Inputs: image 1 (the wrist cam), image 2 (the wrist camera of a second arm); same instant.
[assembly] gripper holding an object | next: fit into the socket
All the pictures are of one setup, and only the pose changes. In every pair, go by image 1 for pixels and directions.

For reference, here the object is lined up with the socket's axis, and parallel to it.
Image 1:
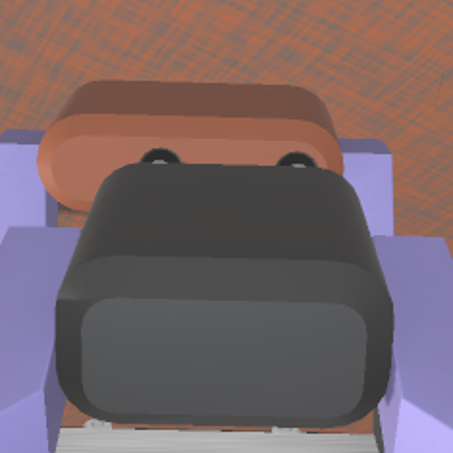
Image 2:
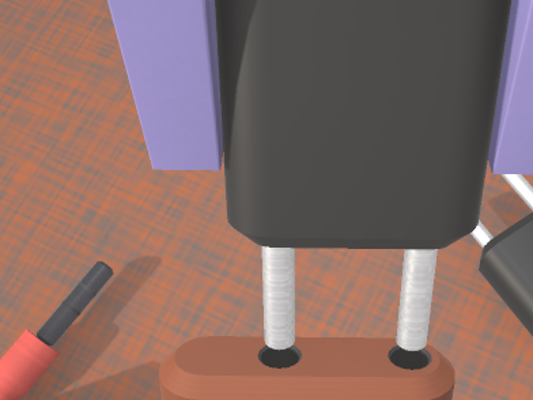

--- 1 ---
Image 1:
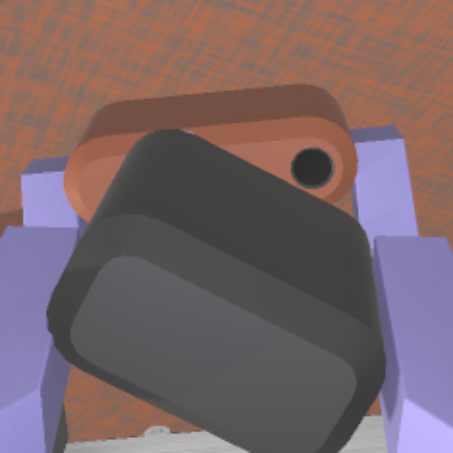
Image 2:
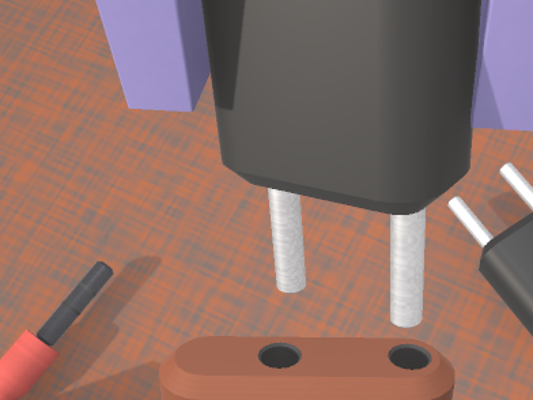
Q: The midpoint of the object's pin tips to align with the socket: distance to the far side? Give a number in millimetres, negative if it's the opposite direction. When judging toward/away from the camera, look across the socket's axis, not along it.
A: 2.3

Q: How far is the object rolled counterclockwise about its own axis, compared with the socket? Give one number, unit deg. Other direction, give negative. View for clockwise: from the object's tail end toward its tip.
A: -33

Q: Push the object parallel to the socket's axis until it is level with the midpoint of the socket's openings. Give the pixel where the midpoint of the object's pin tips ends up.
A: [246, 159]

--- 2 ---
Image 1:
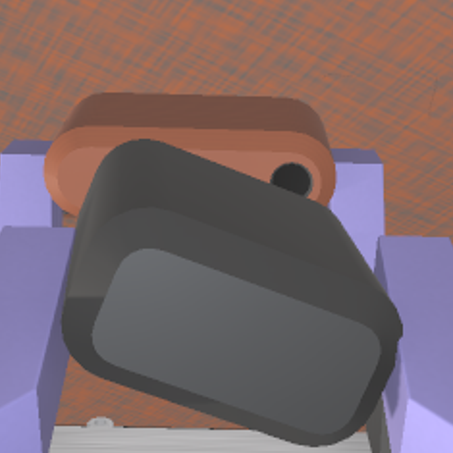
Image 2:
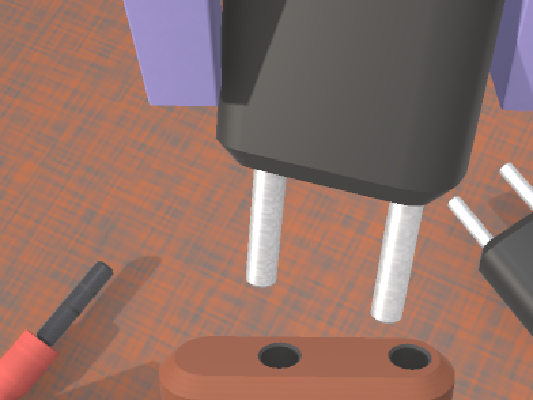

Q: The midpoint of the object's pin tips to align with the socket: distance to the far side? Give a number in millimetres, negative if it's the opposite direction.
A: 1.5

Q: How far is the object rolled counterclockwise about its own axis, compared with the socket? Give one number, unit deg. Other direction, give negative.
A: -22

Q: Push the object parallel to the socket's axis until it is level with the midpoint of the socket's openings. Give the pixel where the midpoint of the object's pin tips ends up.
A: [202, 169]

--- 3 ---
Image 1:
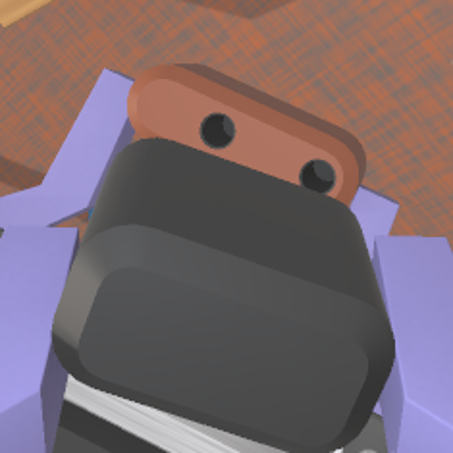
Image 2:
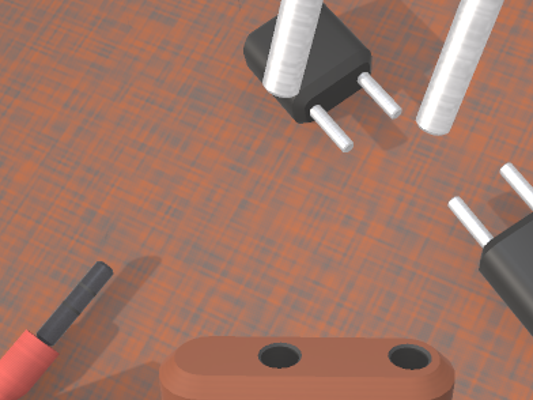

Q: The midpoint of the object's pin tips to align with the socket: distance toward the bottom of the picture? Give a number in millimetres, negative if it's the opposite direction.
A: 0.4

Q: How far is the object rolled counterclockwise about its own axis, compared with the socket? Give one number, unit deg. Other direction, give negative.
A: 2

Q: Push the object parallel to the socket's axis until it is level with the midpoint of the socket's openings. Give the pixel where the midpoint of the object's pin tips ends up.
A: [269, 152]
